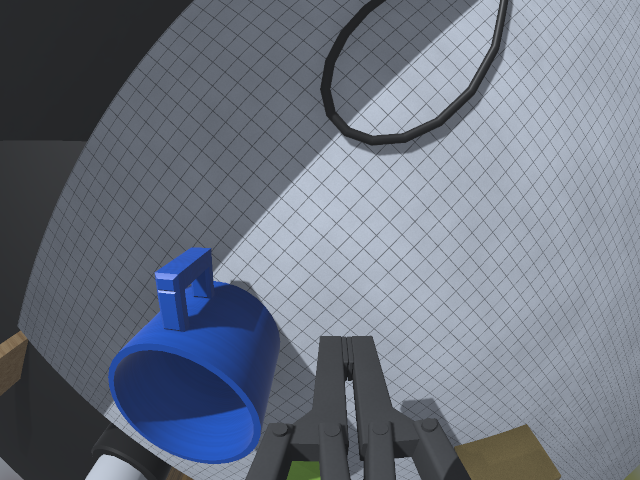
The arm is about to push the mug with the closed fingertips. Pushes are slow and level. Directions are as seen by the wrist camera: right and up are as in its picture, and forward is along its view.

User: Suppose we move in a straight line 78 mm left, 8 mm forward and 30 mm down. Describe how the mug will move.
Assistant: It slides along with almost no turn.

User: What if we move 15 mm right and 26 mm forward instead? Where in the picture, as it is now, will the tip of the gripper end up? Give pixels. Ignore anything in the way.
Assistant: [370, 328]

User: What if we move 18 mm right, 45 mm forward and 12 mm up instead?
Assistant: [371, 297]

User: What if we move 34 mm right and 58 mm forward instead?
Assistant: [393, 313]
